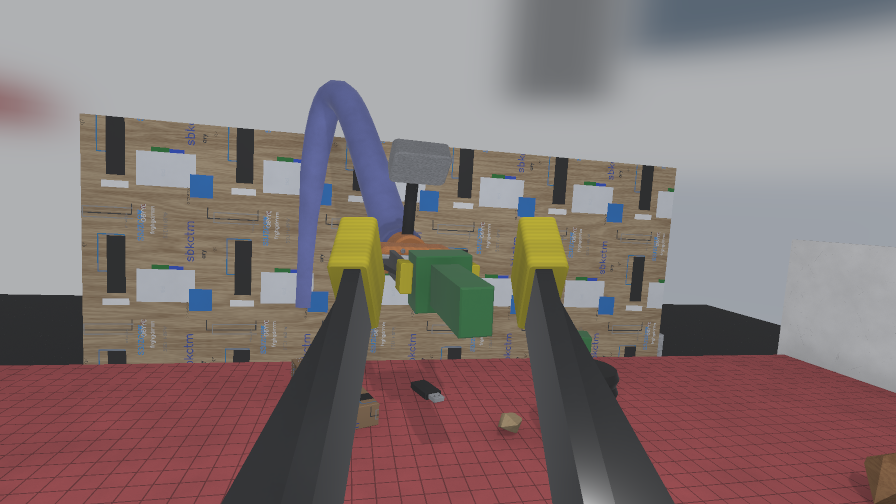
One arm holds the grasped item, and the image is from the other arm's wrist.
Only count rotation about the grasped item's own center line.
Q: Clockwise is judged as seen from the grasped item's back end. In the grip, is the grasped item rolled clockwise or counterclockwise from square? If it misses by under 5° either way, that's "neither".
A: neither
